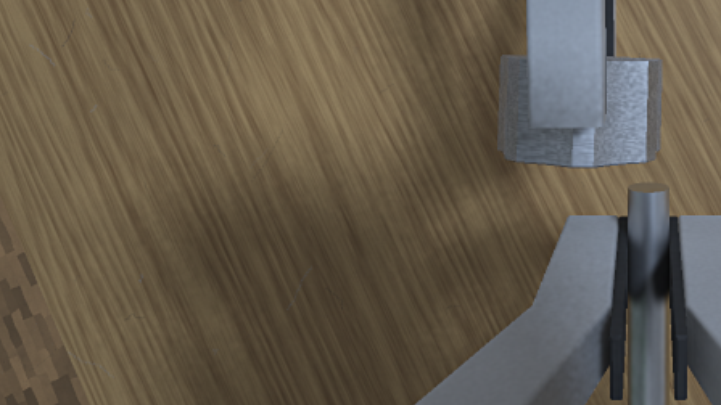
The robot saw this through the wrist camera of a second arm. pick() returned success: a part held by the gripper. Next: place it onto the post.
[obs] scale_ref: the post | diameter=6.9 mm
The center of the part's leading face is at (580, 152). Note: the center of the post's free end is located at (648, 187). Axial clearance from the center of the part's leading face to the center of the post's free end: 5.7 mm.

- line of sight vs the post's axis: 76°
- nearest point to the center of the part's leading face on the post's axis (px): (648, 153)
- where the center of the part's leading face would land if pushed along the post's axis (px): (580, 185)
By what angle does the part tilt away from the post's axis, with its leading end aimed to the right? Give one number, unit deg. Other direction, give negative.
-1
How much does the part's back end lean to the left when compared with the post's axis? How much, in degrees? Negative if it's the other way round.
-1
